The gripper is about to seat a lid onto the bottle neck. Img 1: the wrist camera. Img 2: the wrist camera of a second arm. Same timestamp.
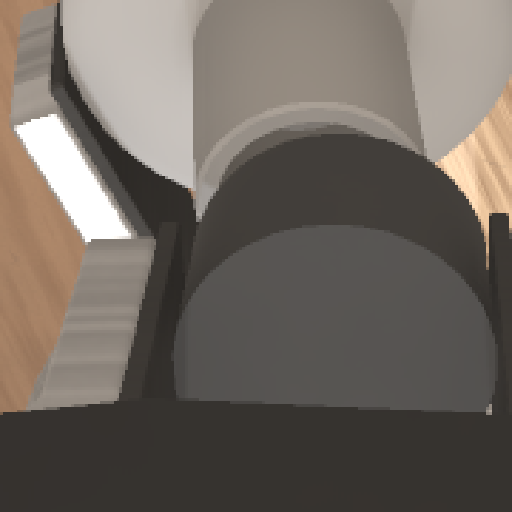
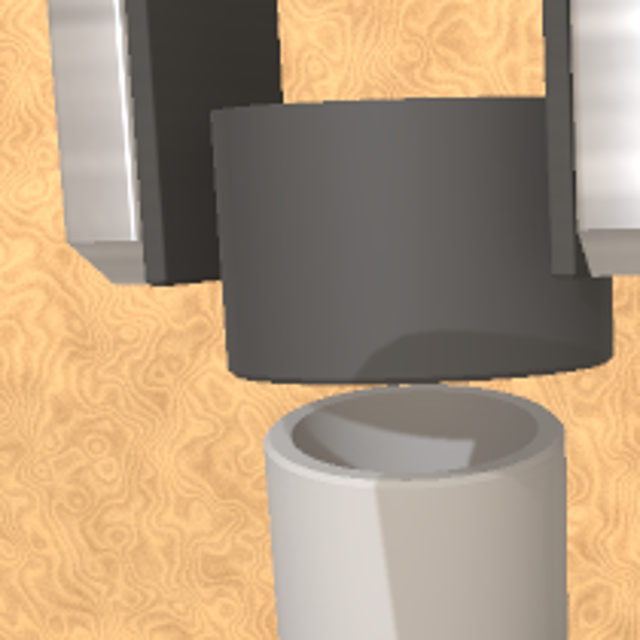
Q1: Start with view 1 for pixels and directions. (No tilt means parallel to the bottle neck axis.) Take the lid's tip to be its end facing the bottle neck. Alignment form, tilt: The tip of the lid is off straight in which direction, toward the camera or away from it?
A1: The tip is off straight by 12° away from the camera.
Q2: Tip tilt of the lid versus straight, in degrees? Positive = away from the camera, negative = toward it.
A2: +12°
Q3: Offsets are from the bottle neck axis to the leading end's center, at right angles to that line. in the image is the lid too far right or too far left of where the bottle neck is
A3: too far right
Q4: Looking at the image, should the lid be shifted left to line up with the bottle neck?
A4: Yes
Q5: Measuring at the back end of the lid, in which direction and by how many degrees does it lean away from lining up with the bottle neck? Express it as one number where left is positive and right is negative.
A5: +5°
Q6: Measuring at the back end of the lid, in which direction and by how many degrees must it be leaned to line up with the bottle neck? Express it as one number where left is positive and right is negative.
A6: -5°
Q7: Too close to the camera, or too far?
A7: Too far.
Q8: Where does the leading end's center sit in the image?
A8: [340, 264]
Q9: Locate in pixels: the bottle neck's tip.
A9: [313, 200]
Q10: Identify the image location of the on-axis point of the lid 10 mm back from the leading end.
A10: [336, 351]
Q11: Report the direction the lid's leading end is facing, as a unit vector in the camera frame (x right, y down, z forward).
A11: [-0.04, -0.43, 0.90]
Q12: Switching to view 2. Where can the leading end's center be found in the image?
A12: [422, 366]
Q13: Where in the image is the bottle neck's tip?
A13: [415, 429]
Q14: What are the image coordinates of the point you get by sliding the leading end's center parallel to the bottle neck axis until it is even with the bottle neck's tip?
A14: [425, 445]
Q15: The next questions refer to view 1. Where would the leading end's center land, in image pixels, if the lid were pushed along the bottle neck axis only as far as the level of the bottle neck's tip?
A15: [336, 223]
